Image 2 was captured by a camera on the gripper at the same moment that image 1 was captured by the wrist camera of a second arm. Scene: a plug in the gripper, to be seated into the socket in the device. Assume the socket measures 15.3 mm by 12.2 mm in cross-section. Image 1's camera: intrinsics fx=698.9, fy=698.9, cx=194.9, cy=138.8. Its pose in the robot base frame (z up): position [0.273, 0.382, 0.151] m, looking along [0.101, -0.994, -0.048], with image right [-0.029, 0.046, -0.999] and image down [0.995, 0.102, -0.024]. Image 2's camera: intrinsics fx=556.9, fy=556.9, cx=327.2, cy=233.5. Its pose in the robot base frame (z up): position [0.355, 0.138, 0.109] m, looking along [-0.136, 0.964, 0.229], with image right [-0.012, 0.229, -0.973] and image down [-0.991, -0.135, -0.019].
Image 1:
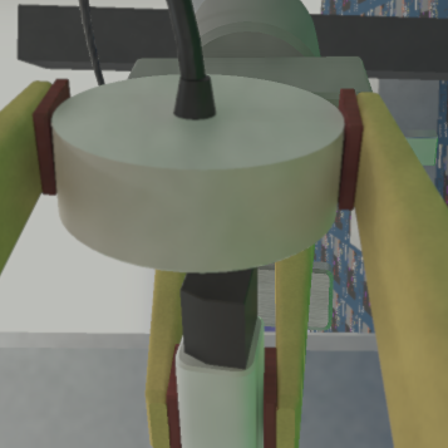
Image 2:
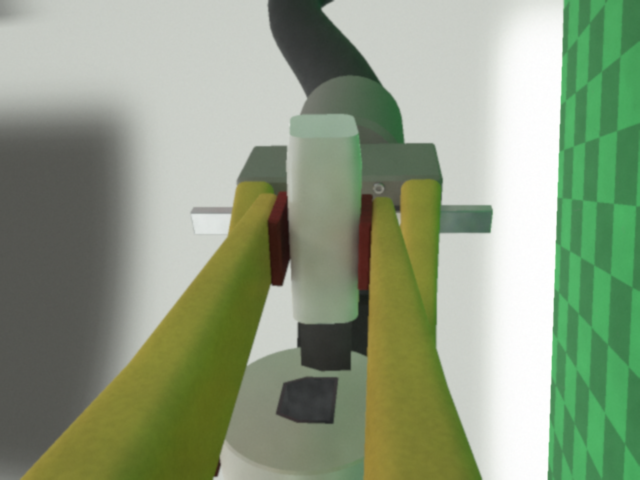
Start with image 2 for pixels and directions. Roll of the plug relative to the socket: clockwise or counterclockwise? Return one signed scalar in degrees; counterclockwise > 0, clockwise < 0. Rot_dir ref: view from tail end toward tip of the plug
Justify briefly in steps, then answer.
Across its tip, its midline runs from (301, 351) to (348, 350)
Matched to the socket, that would run from (301, 350) to (348, 352)
So it's rolled about 7° counterclockwise
Answer: 7

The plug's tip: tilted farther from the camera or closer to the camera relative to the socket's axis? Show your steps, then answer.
If it were straight, the plug would be seen about 55° from end-on
It's seen about 50° from end-on
Its tail end leans 55 - 50 = 5° closer to the camera, so its tip points farther from the camera
Answer: Farther

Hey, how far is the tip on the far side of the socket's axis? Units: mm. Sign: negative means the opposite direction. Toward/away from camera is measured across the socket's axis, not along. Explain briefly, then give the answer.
Tip at (324, 351), socket at (307, 398)
Gap along the axis ≈ 12.6 mm
Pushed straight in, it lands at (327, 393)
Its miss has a component of 4.1 px farther from the camera
Scale that way ≈ 2.63 px/mm
Offset = 4.1 / 2.63 = 1.6 mm
Answer: 1.6

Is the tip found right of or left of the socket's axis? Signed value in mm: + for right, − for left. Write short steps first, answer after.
Tip at (324, 351), socket at (307, 398)
Gap along the axis ≈ 12.6 mm
Pushed straight in, it lands at (327, 393)
Its miss has a component of 19.5 px right
Scale that way ≈ 4.01 px/mm
Offset = 19.5 / 4.01 = 4.9 mm
Answer: 4.9

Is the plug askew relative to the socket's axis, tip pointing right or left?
Left
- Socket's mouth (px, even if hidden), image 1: (194, 201)
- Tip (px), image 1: (218, 274)
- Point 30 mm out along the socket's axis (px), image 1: (193, 347)
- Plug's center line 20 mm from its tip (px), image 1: (221, 361)
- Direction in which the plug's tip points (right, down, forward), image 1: [-0.04, -0.90, -0.43]
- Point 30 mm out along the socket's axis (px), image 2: (300, 292)
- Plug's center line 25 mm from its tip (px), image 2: (324, 262)
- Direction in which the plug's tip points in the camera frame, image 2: [0.00, 0.88, 0.47]
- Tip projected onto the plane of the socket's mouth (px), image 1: (220, 208)

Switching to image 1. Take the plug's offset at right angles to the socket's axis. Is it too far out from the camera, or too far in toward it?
Too far in toward the camera, 2.6 mm.

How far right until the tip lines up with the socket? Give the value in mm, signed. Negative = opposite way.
-4.4

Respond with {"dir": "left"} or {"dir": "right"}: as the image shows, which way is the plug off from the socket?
{"dir": "right"}
